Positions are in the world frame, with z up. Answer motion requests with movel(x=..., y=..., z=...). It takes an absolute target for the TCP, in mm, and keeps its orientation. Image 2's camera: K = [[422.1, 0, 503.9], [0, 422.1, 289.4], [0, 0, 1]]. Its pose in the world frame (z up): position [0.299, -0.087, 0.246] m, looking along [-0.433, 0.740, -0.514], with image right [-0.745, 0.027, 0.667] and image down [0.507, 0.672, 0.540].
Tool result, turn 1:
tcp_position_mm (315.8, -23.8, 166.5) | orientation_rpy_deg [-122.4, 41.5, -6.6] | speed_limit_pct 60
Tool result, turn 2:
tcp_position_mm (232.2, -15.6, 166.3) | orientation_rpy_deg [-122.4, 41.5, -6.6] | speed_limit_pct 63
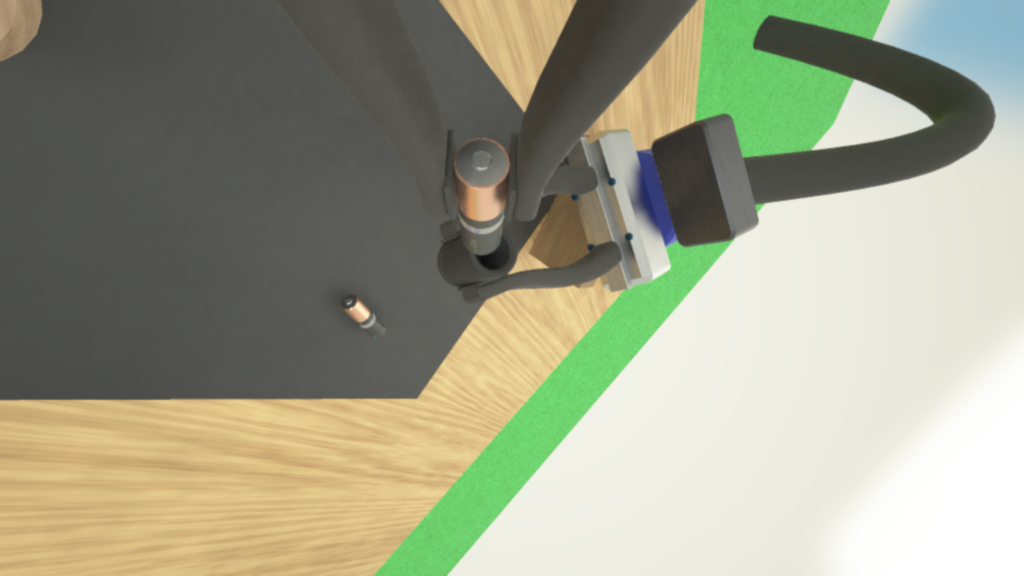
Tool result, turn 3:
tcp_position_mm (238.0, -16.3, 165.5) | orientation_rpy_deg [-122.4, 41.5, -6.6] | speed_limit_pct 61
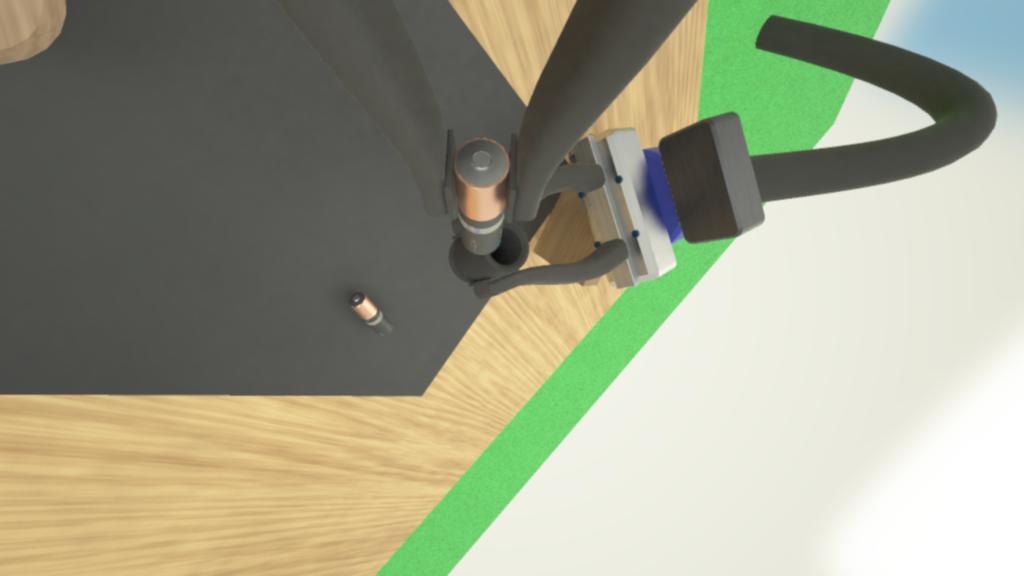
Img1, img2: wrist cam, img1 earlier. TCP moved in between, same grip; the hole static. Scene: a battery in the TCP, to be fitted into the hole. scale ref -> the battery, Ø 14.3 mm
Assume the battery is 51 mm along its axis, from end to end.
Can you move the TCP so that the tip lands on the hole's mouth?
movel(x=225.3, y=-3.4, z=164.7)
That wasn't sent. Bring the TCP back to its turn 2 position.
movel(x=232.2, y=-15.6, z=166.3)
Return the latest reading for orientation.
[-122.4, 41.5, -6.6]
